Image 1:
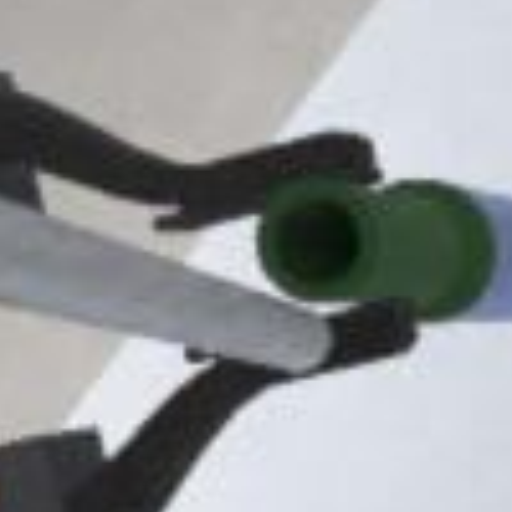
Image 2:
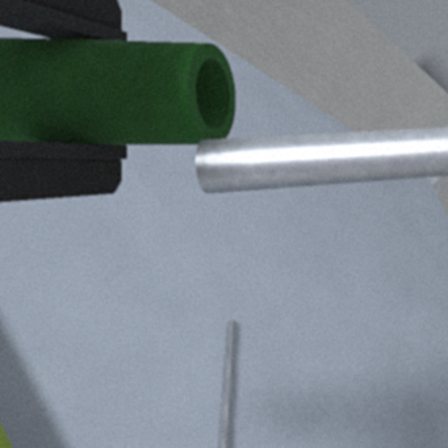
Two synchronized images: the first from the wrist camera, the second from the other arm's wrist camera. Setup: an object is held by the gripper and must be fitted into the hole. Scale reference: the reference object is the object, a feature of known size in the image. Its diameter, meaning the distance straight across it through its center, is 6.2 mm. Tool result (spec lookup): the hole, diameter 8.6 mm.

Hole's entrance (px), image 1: (317, 241)
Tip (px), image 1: (297, 338)
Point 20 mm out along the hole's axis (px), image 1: (243, 233)
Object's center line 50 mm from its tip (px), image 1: (128, 289)
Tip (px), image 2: (206, 166)
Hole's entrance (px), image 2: (214, 94)
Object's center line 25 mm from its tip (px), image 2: (428, 152)
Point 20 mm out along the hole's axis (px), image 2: (383, 96)
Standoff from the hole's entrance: 1 mm
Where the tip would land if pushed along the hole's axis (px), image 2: (198, 166)
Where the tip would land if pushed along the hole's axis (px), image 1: (300, 338)
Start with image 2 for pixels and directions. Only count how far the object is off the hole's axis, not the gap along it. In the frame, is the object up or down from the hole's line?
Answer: It's down from the line in the frame.
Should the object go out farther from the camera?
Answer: Yes
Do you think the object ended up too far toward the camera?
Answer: Yes
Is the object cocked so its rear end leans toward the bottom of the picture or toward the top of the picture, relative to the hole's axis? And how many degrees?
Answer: Up, 3°
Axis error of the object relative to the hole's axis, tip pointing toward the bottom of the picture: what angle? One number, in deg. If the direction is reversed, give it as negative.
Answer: 3
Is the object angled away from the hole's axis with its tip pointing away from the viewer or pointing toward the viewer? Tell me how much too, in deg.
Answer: Toward, 6°
